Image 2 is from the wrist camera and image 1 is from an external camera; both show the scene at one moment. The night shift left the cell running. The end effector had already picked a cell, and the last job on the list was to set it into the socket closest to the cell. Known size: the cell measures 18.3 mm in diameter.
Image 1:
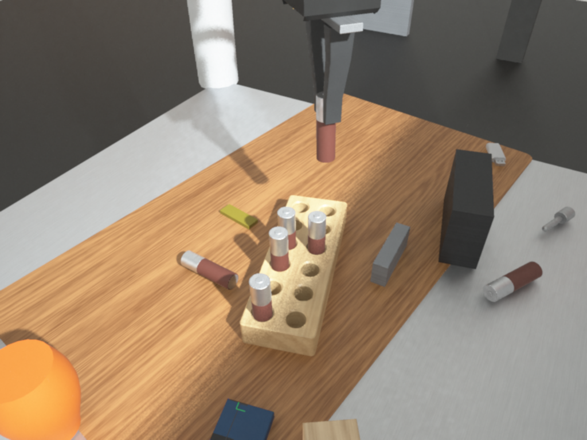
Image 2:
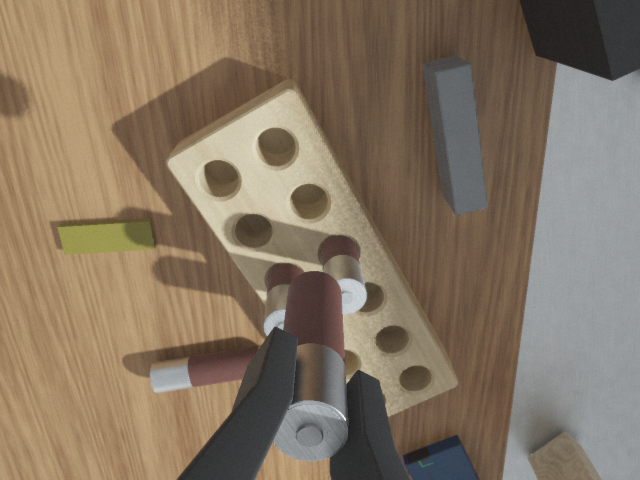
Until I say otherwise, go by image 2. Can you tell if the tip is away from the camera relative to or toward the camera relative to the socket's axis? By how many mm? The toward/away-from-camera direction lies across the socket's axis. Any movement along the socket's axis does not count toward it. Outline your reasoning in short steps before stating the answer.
Image 2: tip at (314, 294), socket at (308, 203)
Image 1: tip at (325, 158), socket at (321, 228)
Let g be the gap along the axis, d the offset away from image 2's camera, and s the offset to the right in image 2
s ≈ 0.2 mm
In image 2 it looks 30.9 mm out along the axis: 0.37 g + 0.93 d = 30.9
In image 1 it looks 68.4 mm out along the axis: 0.75 g - 0.54 d - 0.39 s = 68.4
Solving: g = 89.6 mm, d = -2.4 mm
So: 2.4 mm toward
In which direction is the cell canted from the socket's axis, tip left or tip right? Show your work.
Tip at (314, 294)
50 mm back along its center line: (311, 390)
If it were straight, that would be at (320, 394)
The difference has a component of 9.3 px left
At about 3.9 px/mm, that's 9.3 / 3.9 = 2.4 mm
Its back end leans asin(2.4 / 50) = 3° that way, so its tip points right
So: Right
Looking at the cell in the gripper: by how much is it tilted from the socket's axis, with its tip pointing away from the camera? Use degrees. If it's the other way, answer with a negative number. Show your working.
If it were straight, the cell would be seen about 31° from end-on
It's seen about 29° from end-on
Its back end leans 31 - 29 = 2° toward the camera, so its tip points away from the camera
So: +2
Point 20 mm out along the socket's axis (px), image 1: (322, 214)
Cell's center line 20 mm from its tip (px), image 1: (325, 139)
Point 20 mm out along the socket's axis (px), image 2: (309, 219)
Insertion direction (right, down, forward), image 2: [-0.04, -0.43, 0.90]
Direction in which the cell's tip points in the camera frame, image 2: [0.01, -0.40, 0.91]
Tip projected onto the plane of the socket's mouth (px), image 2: (308, 198)
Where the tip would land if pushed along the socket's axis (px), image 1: (323, 227)
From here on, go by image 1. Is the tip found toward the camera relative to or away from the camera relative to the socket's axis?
Away
